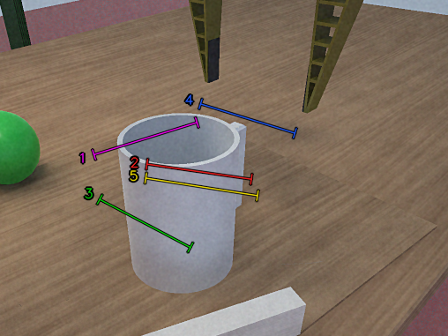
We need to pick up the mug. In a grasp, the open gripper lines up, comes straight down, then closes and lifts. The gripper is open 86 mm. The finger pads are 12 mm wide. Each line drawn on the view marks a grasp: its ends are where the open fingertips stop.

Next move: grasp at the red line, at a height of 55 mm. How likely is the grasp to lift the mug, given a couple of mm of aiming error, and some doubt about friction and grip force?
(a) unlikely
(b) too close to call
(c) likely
c
